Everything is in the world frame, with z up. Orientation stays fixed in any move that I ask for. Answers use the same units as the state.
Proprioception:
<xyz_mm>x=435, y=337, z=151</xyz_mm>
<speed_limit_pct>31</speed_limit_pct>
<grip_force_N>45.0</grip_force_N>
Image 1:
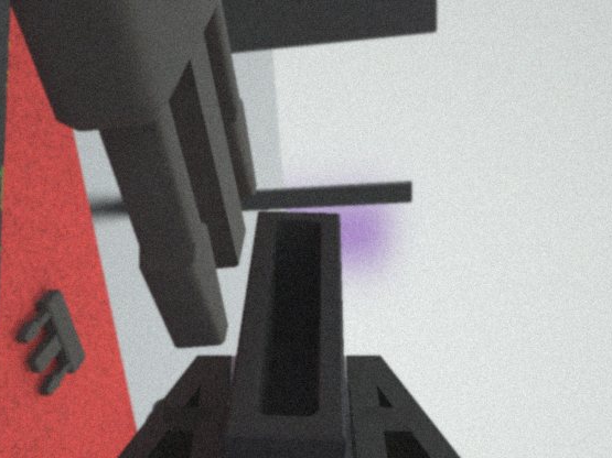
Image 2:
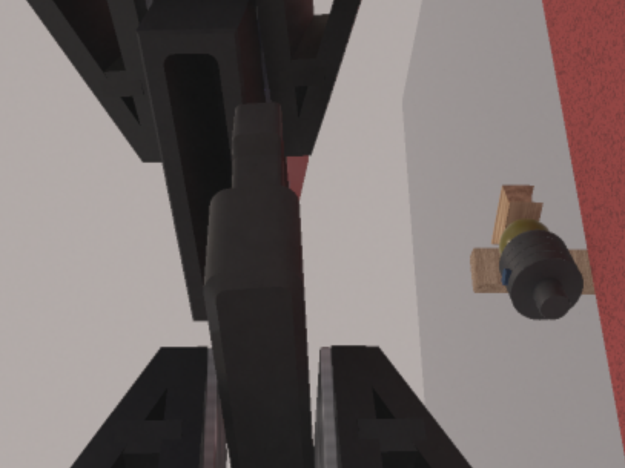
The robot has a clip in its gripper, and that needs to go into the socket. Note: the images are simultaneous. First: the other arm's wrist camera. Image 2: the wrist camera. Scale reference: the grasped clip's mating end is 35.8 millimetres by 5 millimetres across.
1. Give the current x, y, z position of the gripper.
x=435, y=337, z=151

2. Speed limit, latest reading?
31%
